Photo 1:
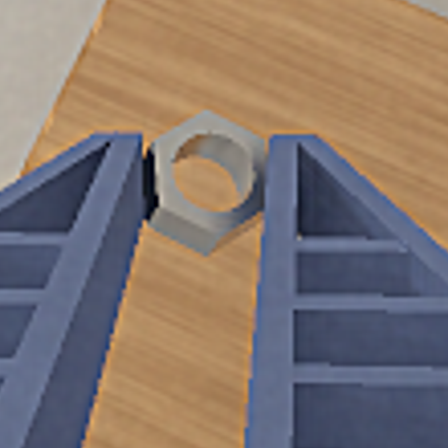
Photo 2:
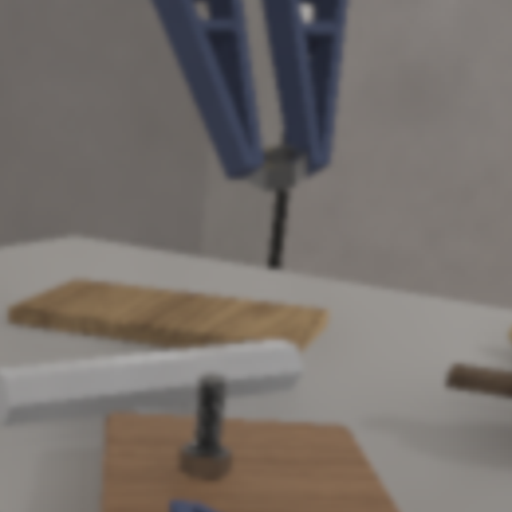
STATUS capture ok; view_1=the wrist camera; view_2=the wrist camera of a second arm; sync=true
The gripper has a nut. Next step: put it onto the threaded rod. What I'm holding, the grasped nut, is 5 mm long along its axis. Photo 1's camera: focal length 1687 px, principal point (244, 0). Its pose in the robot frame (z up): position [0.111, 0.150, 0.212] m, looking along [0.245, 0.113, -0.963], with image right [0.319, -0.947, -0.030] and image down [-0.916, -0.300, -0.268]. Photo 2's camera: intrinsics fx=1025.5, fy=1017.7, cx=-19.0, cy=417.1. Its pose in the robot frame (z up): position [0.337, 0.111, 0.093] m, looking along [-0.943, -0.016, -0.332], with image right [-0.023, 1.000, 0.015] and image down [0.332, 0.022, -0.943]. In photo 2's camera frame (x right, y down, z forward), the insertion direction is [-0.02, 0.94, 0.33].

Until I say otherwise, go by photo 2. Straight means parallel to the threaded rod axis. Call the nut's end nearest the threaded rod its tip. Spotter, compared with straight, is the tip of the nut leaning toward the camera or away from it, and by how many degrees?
Away from the camera, 20°

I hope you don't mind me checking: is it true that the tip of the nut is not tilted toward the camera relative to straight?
Yes

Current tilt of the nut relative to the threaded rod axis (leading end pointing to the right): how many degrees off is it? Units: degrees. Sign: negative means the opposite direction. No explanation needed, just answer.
7

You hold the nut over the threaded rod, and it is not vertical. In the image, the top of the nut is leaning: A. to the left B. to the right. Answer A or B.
A

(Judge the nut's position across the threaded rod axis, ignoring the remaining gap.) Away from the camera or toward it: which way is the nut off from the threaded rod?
away

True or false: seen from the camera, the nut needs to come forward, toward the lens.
True

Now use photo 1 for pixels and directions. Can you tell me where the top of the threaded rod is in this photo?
(315, 252)

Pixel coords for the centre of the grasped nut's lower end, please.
(198, 194)

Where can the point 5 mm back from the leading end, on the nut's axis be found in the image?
(213, 172)

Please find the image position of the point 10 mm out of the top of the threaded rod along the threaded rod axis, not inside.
(316, 240)

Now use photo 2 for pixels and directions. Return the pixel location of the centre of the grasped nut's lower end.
(277, 179)

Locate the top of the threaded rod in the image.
(213, 377)

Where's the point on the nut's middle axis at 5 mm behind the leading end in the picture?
(276, 156)

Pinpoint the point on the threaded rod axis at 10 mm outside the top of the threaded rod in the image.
(217, 330)

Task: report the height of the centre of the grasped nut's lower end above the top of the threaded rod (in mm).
40.2 mm

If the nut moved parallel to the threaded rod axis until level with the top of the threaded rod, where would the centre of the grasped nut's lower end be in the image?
(256, 373)

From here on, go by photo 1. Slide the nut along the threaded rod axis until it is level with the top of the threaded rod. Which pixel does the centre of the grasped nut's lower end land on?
(219, 254)
